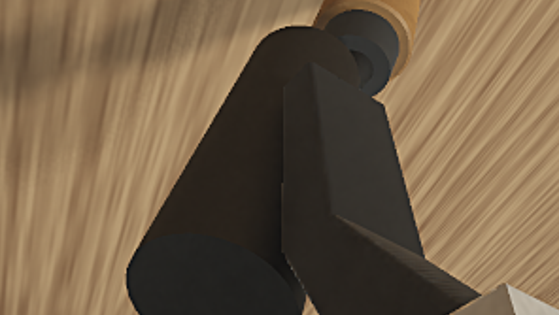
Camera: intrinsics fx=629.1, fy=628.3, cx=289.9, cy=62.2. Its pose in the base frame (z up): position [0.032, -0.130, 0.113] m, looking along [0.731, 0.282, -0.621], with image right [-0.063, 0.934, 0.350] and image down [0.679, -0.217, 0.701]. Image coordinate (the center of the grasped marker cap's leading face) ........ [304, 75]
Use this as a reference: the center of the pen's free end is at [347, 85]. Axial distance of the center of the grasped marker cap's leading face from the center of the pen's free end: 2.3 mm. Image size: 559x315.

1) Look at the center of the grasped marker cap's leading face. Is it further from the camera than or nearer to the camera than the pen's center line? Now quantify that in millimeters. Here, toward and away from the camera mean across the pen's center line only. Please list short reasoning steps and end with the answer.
Leading end at [304, 75], pen at [347, 85]
Gap along the axis ≈ 2.3 mm
Pushed straight on, it lands at [307, 68]
Its miss has a component of 2.7 px nearer to the camera
Scale that way ≈ 4.8 px/mm
Offset = 2.7 / 4.8 = 0.6 mm
So: 0.6 mm nearer

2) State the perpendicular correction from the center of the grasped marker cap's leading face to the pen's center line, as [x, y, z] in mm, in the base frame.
[1.5, 5.7, 4.7]

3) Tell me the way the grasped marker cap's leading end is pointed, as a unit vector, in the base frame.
[0.30, 0.55, -0.78]

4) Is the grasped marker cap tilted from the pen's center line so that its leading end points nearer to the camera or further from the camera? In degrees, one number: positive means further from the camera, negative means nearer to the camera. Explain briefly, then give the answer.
Leading end at [304, 75]
30 mm back along its center line: [258, 187]
If it were straight, that would be at [253, 194]
The difference has a component of 7.9 px nearer to the camera
At about 5.51 px/mm, that's 7.9 / 5.51 = 1.4 mm
Its tail end leans asin(1.4 / 30) = 3° that way, so its leading end points further from the camera
So: 3

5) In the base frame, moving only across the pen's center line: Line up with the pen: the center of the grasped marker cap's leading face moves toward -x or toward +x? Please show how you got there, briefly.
Move to the right ≈ 7.5 mm, along [0.13, 0.78, 0.61]
Move further from the camera ≈ 0.6 mm, along [0.96, -0.25, 0.12]
x: 7.5 × 0.13 + 0.6 × 0.96 = 1.6 mm
So: +x

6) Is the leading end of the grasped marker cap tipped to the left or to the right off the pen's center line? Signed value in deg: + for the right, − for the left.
-1

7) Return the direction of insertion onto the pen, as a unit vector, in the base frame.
[0.25, 0.57, -0.78]

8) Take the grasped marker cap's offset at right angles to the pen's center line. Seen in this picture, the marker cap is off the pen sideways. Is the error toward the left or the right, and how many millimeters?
Toward the left, 7.5 mm
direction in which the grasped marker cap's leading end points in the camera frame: [0.22, -0.47, 0.86]
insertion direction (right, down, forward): [0.24, -0.50, 0.83]
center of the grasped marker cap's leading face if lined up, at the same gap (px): [344, 93]
